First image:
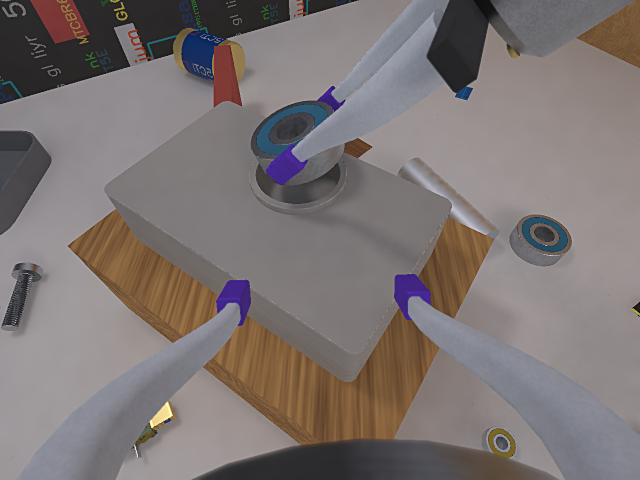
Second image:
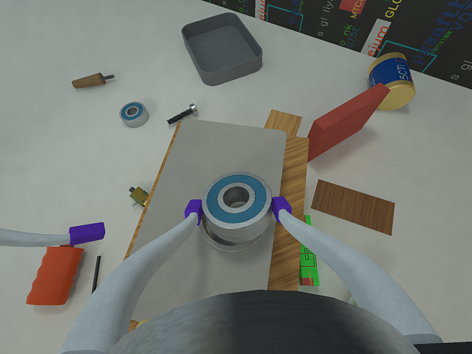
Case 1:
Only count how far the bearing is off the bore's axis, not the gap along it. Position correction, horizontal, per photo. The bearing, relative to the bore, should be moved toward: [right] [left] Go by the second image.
Left
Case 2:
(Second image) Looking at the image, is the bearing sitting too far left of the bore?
No
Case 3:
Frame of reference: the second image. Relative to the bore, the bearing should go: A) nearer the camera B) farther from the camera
B
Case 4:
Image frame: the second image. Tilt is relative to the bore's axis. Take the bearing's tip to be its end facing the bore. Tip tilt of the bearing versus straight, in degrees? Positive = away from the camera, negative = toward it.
-18°
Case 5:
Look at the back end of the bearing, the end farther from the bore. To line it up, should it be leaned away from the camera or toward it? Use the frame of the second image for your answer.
Toward it
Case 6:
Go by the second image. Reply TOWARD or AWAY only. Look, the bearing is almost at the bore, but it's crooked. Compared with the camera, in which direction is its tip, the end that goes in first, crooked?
TOWARD
